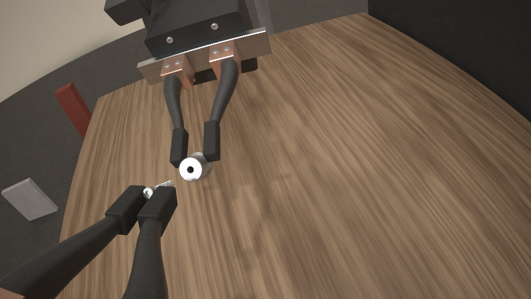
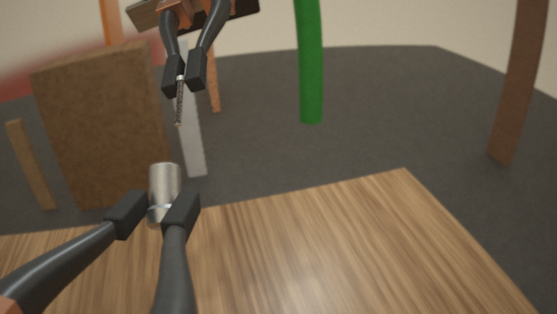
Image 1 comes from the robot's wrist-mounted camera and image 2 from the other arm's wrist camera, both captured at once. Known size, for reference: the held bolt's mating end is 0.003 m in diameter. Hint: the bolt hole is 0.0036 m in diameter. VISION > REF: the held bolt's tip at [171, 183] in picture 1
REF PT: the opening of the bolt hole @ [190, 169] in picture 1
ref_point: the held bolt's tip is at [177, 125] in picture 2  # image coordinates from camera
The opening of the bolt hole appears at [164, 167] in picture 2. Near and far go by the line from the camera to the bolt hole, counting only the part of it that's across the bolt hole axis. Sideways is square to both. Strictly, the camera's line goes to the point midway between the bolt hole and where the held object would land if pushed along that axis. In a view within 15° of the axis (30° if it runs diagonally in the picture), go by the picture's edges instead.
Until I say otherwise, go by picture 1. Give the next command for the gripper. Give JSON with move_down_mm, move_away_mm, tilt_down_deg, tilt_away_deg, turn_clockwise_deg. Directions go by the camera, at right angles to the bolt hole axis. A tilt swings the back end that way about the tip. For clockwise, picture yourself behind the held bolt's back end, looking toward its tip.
{"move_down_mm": -1.6, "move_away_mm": -5.5, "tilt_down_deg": 2, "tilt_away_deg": -3, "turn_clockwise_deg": 0}

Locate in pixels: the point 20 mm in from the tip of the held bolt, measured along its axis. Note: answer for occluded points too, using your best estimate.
[151, 192]

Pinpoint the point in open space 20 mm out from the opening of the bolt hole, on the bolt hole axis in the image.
[178, 175]

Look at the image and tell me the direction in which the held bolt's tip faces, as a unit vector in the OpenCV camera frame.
[0.08, -0.04, 1.00]

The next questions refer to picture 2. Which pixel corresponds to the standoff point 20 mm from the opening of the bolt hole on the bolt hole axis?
[164, 120]

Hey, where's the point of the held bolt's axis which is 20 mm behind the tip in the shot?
[180, 84]

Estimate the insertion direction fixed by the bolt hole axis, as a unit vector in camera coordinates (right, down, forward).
[0.12, 0.94, -0.32]

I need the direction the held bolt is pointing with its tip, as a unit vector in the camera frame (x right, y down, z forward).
[0.06, 0.95, -0.31]

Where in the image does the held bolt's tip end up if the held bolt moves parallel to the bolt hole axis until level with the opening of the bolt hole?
[178, 168]

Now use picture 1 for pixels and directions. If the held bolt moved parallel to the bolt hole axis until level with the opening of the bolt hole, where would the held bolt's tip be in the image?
[182, 177]
